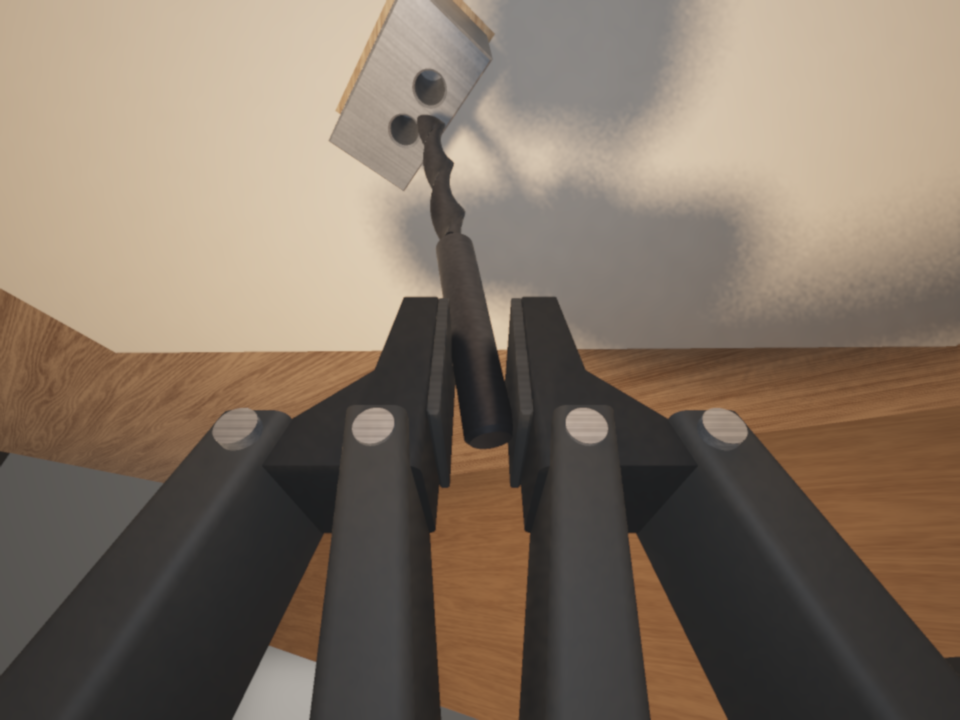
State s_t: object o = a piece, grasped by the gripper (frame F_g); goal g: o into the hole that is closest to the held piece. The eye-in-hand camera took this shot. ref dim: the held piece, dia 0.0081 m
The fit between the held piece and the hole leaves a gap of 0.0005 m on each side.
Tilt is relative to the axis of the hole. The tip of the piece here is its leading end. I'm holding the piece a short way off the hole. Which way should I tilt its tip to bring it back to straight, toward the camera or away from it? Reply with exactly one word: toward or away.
away

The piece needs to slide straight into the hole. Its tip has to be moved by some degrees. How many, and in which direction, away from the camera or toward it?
4 degrees, away from the camera.

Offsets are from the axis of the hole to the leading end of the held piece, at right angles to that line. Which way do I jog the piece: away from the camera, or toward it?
toward

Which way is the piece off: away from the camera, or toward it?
away

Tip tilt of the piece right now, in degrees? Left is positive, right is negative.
+7°

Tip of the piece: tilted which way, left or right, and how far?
7° to the left

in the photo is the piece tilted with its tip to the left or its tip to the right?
left

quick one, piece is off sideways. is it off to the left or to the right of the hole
to the right
